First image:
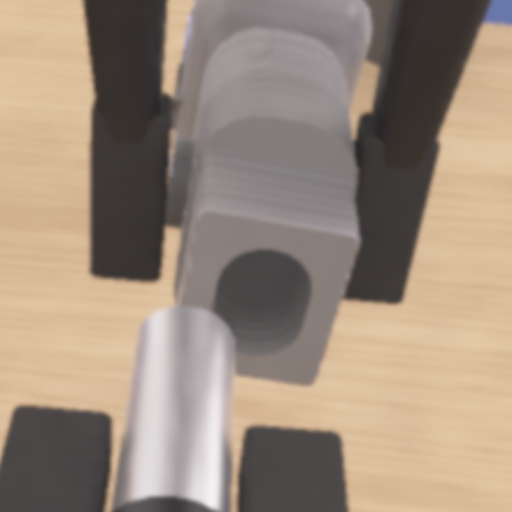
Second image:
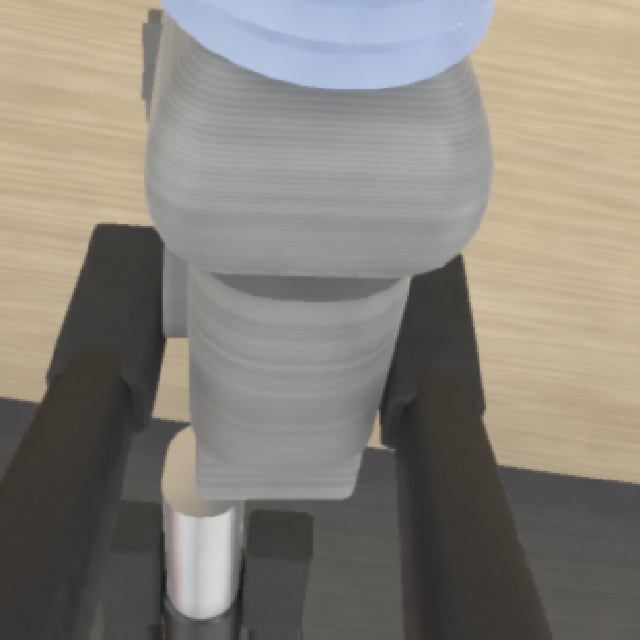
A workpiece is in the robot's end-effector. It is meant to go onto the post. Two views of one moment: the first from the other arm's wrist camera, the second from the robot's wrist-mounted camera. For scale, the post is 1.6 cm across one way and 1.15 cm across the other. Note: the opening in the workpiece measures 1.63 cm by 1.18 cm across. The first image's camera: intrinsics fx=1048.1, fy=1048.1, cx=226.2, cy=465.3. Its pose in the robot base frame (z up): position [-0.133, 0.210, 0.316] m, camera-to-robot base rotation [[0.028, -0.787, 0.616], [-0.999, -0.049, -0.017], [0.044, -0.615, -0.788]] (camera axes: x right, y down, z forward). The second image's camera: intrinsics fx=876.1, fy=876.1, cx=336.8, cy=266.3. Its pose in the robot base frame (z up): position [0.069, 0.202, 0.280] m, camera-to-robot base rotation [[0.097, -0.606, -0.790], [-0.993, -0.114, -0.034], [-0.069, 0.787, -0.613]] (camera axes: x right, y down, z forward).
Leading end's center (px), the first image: (260, 304)
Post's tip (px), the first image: (183, 363)
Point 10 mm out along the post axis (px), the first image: (188, 314)
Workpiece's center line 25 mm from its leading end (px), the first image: (261, 201)
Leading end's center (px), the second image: (273, 419)
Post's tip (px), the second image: (205, 468)
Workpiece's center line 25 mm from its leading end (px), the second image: (287, 289)
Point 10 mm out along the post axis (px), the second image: (206, 425)
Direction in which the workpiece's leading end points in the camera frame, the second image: [-0.11, 0.71, 0.70]
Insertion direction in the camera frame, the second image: [-0.11, 0.72, 0.68]
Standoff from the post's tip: 13 mm
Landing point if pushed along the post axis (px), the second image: (268, 474)
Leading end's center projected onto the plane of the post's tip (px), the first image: (260, 368)

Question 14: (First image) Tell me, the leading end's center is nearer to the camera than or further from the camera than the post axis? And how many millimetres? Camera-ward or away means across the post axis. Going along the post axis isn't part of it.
0 mm

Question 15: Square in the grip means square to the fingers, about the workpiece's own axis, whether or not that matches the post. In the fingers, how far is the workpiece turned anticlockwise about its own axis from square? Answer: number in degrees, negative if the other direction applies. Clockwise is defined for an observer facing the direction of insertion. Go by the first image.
+5

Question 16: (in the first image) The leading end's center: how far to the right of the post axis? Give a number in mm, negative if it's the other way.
+9

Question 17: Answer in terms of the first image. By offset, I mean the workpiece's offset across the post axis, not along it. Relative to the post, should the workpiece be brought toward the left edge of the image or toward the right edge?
It should be brought toward the left edge.

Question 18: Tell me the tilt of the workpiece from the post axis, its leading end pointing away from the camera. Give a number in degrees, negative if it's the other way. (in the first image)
+1

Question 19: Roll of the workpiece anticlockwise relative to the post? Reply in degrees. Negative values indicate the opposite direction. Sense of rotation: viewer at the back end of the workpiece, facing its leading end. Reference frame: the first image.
+5
